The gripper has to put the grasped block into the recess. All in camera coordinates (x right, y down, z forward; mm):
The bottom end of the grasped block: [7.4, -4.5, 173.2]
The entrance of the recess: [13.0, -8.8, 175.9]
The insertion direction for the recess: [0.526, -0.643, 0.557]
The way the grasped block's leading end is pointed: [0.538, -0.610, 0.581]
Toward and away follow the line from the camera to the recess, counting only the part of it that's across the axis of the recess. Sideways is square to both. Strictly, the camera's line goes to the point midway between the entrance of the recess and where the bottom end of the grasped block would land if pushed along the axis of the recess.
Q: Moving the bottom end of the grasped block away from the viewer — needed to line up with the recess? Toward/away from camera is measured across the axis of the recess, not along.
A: No

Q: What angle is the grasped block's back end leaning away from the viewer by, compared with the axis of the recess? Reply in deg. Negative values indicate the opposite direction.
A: -2

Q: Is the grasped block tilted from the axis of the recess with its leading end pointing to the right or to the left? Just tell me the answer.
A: Right

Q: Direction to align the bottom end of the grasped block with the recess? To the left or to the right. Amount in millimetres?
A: Right, 1.6 mm
